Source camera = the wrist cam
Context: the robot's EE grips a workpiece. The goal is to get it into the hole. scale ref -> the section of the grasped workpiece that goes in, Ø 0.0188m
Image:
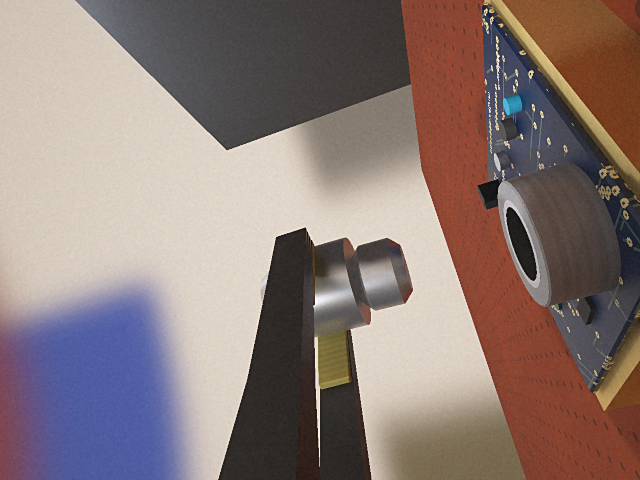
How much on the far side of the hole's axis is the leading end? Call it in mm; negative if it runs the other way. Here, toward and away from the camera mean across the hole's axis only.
4

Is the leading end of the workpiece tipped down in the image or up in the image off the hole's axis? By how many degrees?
Down, 1°

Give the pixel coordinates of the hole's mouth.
(520, 243)

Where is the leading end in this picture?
(406, 267)

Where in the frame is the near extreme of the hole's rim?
(530, 241)

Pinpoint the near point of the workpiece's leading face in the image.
(405, 267)

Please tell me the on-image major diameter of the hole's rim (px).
78 px

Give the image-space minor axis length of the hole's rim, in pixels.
18 px

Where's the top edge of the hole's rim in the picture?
(508, 207)

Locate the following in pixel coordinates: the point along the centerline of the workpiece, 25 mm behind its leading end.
(321, 290)

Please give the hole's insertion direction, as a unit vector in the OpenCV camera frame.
[0.94, -0.29, -0.18]

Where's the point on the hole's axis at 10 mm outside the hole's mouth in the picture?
(481, 254)

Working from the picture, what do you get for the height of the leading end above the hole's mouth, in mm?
29 mm

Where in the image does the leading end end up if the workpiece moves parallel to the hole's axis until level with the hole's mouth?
(514, 236)

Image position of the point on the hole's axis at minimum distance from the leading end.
(408, 275)
